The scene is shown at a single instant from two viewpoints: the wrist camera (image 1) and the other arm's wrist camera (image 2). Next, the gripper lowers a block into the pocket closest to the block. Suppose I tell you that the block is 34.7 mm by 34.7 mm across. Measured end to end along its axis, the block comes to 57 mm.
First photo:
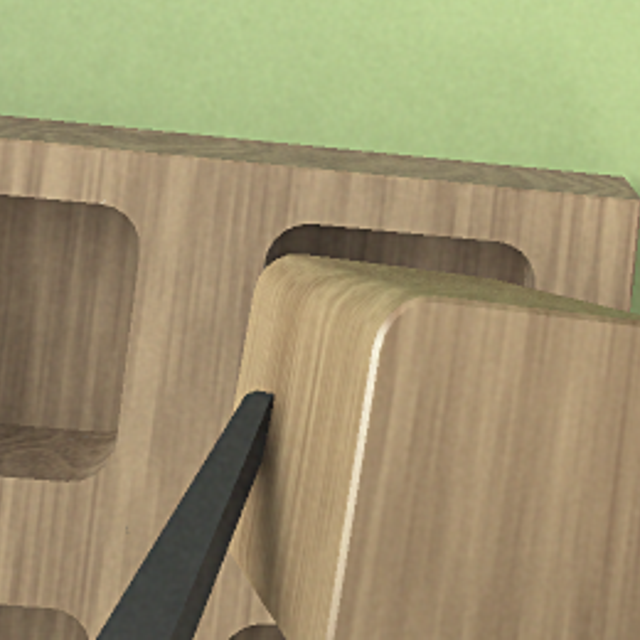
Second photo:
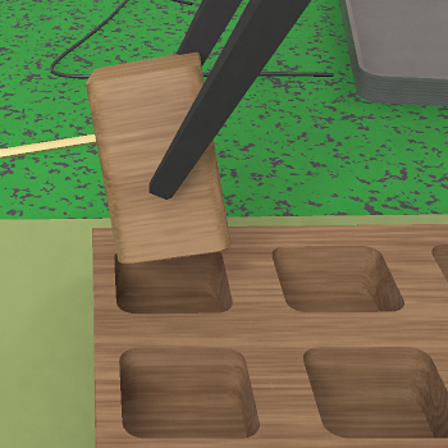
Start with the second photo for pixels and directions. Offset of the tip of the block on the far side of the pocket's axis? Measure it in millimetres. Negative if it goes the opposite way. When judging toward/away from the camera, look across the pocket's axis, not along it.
-1
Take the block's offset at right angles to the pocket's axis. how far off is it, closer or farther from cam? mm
closer, 1 mm
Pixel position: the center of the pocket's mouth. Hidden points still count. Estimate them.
(171, 278)
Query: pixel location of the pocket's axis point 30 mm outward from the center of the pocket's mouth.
(173, 199)
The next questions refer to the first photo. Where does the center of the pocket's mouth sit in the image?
(390, 369)
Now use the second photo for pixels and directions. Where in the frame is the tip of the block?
(174, 241)
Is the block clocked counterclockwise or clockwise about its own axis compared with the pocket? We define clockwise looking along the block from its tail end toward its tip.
Clockwise
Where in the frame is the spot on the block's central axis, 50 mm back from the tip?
(147, 88)
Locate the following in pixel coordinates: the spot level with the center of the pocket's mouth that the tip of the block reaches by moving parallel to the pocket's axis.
(173, 281)
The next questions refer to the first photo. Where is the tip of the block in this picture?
(374, 409)
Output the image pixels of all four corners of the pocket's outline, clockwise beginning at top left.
(269, 219), (540, 245), (510, 517), (236, 495)
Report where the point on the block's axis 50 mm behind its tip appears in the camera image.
(513, 498)
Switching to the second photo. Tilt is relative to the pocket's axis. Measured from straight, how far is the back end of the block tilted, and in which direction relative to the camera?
15.8°, away from the camera
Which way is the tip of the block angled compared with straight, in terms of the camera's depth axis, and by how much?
Toward the camera, 15.8°
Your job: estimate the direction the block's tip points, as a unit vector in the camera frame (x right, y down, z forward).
[0.19, 0.97, 0.16]
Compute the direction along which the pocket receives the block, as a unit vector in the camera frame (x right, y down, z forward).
[0.04, 0.90, 0.44]
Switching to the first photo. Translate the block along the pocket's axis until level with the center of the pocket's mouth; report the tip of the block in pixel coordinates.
(379, 373)
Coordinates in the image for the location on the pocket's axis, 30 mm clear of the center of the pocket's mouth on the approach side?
(380, 446)
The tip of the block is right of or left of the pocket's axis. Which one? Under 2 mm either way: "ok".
ok
